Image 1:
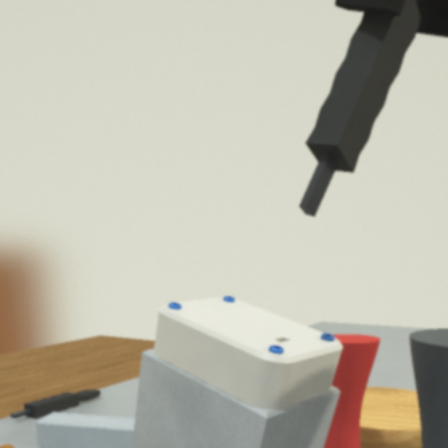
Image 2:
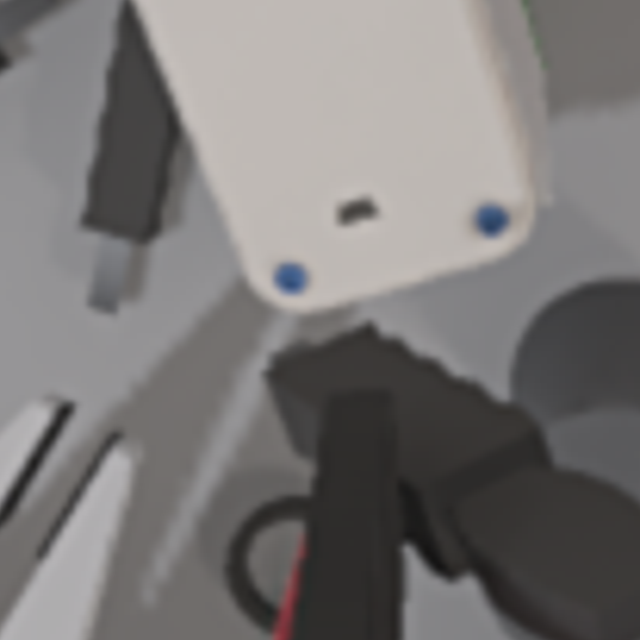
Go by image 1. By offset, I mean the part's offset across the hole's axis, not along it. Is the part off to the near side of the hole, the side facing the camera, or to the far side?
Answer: near
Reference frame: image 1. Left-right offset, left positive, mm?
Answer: 1.4 mm
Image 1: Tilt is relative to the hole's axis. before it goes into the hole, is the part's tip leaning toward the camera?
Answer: yes
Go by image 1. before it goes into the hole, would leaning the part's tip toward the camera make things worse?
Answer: yes
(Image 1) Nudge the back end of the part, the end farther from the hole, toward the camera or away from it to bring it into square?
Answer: Toward the camera
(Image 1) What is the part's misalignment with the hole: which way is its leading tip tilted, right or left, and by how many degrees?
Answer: Left, 11 degrees
